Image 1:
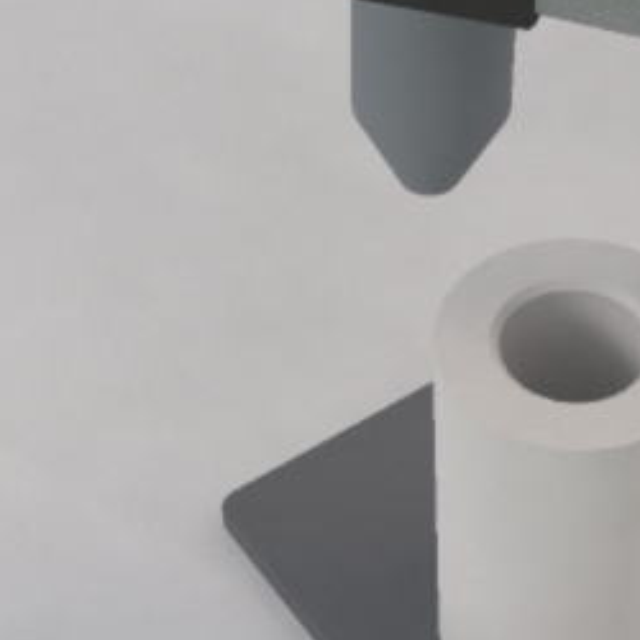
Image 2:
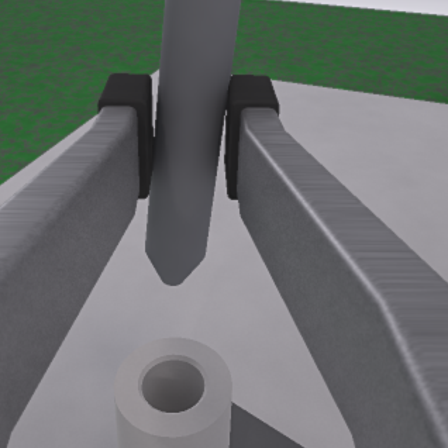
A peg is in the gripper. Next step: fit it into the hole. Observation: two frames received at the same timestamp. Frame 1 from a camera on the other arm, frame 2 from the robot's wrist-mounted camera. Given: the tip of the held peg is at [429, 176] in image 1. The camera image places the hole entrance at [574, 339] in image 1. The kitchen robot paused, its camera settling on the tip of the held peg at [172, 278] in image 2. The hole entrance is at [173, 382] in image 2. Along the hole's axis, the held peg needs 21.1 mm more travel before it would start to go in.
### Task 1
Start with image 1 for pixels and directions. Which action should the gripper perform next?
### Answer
Tilt the peg's top 5 deg toward the camera, pivoting on its tip. Move the peg 15.6 mm right and 3.6 mm toward the camera. Then slide it straight in.
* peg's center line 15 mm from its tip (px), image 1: [432, 59]
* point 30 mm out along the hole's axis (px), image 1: [584, 138]
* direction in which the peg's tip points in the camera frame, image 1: [0.03, 0.75, 0.66]
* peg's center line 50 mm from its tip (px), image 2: [190, 111]
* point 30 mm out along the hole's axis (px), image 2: [172, 293]
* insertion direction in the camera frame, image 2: [-0.01, 0.91, 0.42]
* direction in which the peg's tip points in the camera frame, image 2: [-0.11, 0.90, 0.42]
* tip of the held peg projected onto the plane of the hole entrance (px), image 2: [172, 335]
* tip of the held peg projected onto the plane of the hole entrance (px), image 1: [432, 312]

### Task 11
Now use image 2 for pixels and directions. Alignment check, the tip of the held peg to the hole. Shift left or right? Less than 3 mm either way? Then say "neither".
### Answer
neither

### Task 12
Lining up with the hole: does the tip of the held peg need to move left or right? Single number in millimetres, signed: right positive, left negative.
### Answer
0.0
